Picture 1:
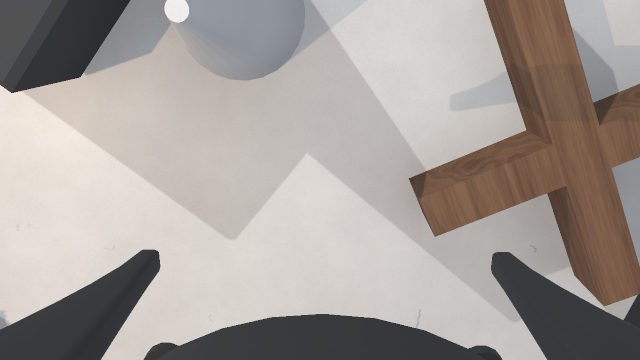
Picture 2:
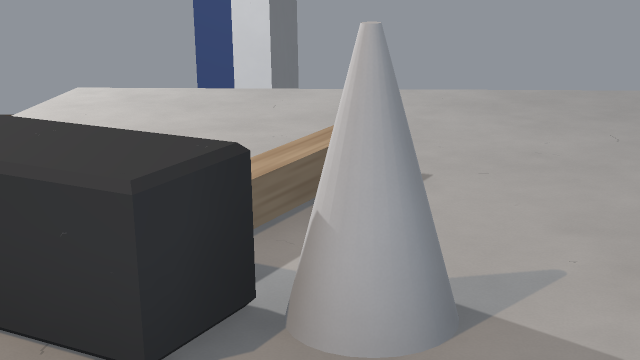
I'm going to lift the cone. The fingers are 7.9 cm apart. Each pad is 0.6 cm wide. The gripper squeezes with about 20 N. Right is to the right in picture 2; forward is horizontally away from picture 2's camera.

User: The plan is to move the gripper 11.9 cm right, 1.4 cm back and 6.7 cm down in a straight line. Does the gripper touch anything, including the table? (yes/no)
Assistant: no
